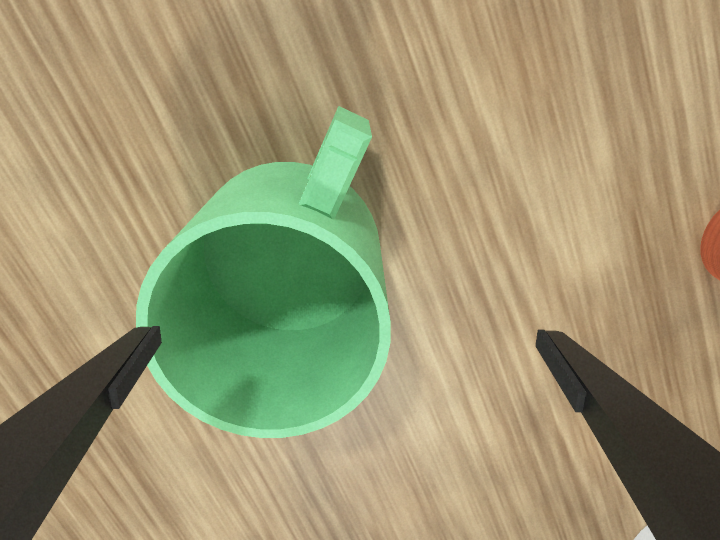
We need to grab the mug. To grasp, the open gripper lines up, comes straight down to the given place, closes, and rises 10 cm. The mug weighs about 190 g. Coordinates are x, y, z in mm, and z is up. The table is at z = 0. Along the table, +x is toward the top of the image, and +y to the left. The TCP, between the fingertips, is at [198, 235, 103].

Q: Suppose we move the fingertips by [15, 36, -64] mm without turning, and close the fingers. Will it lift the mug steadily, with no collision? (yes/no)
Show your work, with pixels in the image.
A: Open fingertips: [108, 209] and [384, 212]
Their height above the table: 39 mm
Way in: clear.
The fingers overlap it by 36 mm from their tips.
Width at the pads: 46 mm
Once gripped, the pads press on it head-on.
Weight: about 190 g
Center of mass: [286, 267], 24 mm horizontally from the middle of where it's gripped
The pads can hold that.
Answer: yes

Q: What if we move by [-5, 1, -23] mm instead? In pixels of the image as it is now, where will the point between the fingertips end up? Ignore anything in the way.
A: [346, 313]

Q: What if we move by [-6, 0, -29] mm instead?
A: [350, 309]

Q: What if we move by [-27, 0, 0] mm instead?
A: [350, 423]

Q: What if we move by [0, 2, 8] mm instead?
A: [342, 351]
